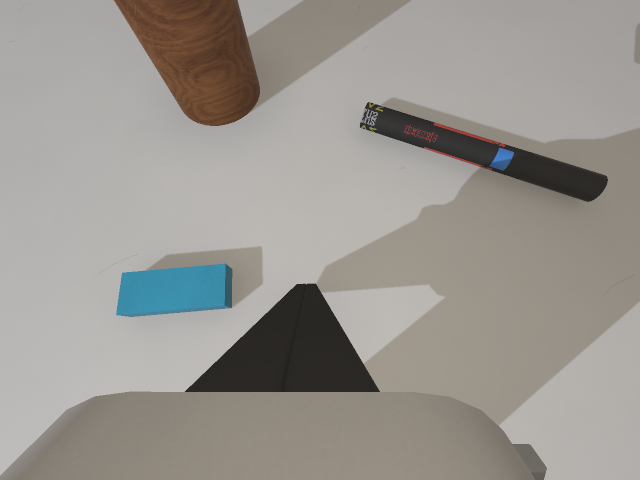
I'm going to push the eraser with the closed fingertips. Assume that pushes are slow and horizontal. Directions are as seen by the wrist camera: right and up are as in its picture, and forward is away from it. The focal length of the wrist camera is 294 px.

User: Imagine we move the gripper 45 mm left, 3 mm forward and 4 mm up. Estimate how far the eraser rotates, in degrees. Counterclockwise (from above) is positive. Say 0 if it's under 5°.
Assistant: 0

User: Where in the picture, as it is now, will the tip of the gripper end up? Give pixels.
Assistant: (222, 282)
